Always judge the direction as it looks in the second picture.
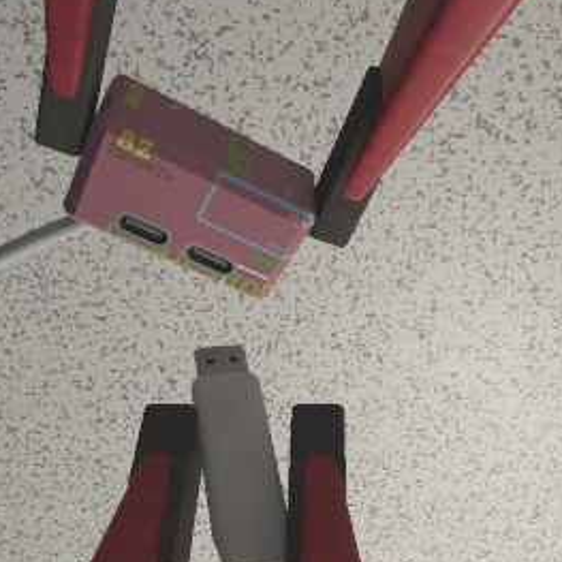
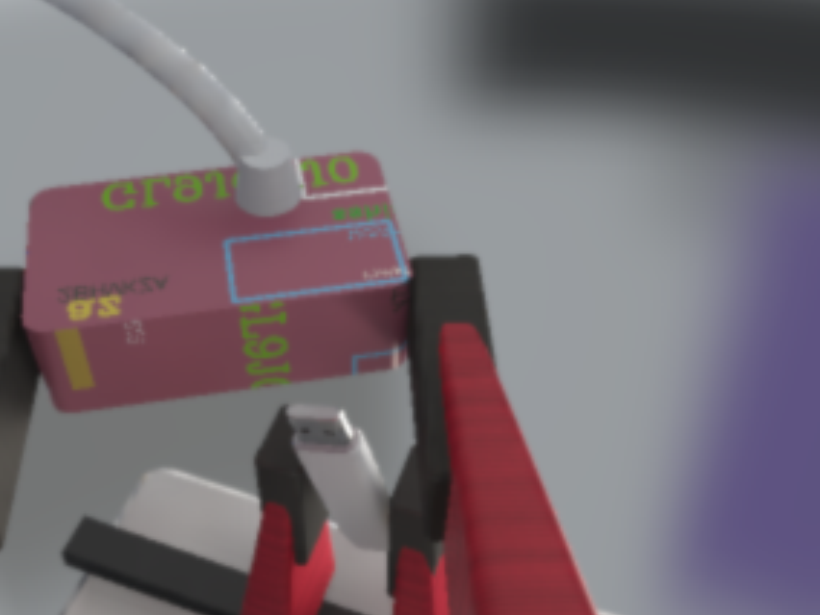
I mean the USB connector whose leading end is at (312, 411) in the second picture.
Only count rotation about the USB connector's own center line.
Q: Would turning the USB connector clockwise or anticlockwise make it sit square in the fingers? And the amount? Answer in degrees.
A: Clockwise, 7°
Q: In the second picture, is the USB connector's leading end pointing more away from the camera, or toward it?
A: Toward
